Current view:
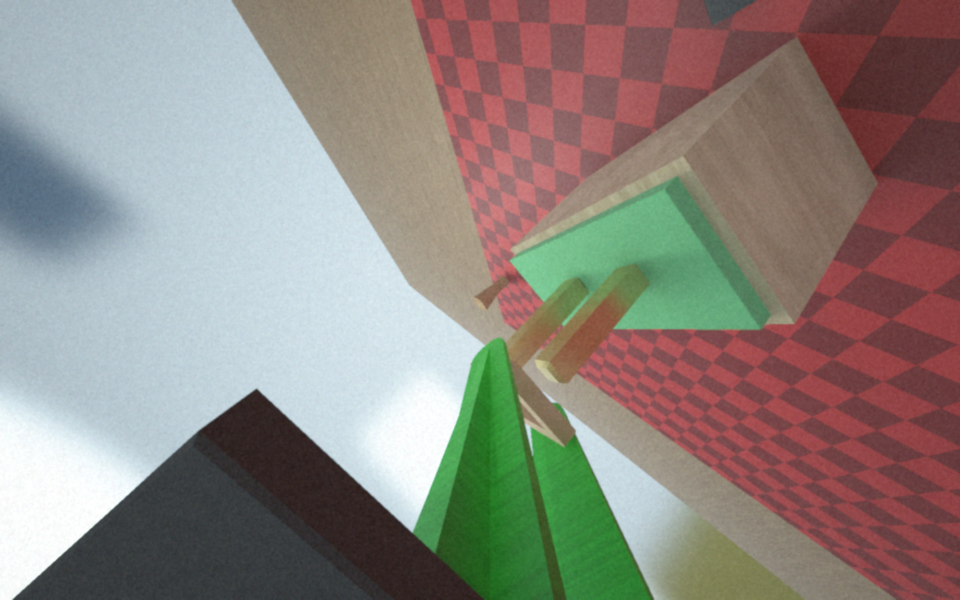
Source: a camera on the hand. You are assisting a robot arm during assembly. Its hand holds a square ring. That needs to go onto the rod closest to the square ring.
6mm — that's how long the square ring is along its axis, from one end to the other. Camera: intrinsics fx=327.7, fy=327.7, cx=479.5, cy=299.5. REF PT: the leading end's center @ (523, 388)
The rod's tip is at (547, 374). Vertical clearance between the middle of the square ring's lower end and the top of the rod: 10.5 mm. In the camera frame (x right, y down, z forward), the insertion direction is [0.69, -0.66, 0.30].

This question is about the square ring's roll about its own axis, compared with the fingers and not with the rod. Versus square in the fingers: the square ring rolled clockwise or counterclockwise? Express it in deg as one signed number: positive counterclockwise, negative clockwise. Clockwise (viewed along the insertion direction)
0
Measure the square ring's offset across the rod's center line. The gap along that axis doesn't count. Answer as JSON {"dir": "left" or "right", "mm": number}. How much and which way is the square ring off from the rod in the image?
{"dir": "left", "mm": 3.2}
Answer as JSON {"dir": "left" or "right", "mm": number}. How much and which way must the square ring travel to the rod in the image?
{"dir": "right", "mm": 3.2}
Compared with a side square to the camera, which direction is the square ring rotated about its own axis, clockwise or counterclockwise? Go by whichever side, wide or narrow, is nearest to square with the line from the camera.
clockwise
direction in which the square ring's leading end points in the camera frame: [0.69, -0.66, 0.30]
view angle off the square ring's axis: 78°
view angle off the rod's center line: 74°
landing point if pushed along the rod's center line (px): (541, 368)
